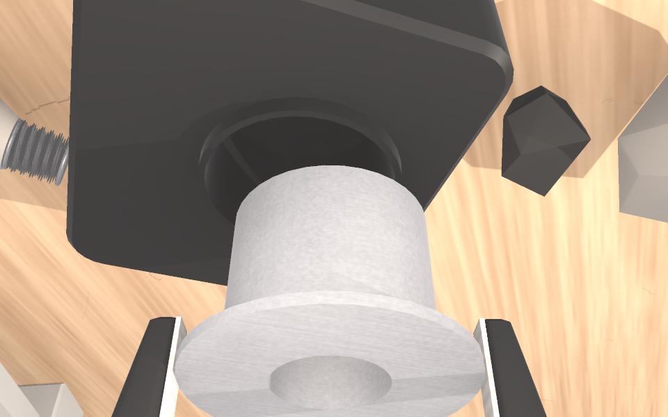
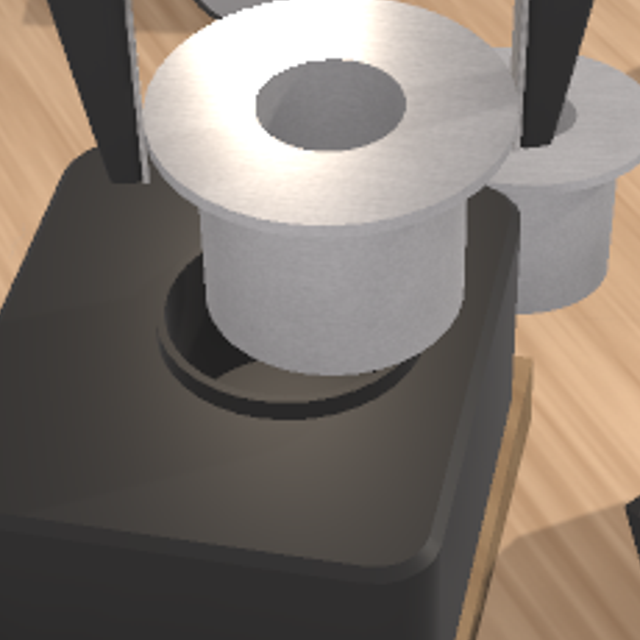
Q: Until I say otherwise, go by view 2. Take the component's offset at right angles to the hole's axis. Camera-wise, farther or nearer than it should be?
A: Nearer
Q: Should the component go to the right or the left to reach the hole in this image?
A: The left
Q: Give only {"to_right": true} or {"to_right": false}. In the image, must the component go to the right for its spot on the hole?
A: {"to_right": false}
